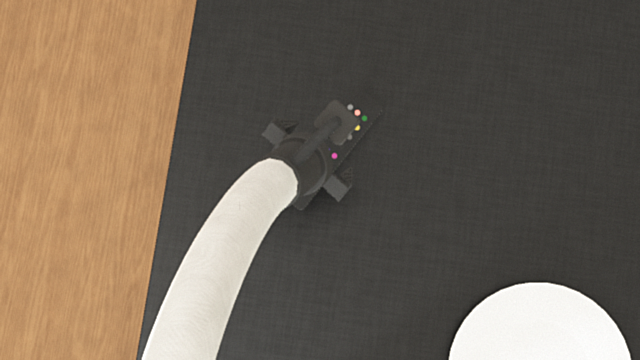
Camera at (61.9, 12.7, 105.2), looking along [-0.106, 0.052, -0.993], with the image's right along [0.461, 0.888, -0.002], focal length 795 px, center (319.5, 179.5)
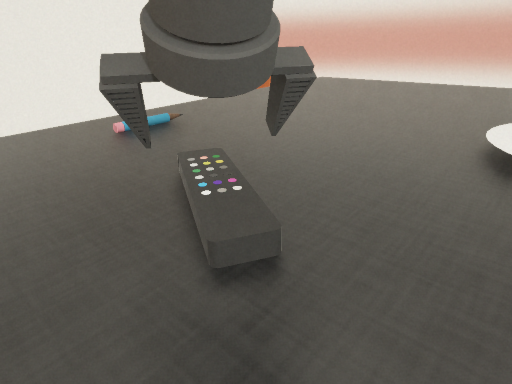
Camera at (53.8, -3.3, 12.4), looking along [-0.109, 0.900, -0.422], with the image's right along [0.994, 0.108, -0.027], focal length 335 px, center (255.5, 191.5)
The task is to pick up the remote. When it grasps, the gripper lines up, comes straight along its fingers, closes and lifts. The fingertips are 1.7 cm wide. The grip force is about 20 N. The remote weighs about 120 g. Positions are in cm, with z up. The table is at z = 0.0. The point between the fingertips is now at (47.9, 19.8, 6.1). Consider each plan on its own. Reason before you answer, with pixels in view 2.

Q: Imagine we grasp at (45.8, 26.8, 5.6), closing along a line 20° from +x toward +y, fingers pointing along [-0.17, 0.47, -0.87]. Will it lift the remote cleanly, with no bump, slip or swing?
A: Open fingertips: (159, 123) and (252, 115)
Their height above the table: 5.6 cm
Way in: clear.
Between the pads: nothing. They close 3.8 cm short of it.
Answer: No

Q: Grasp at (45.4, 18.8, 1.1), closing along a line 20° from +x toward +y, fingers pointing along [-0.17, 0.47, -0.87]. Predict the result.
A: Open fingertips: (123, 208) and (236, 194)
Their height above the table: 1.1 cm
Way in: a finger hits the remote at (243, 192).
Answer: A finger hits the remote on the way in.
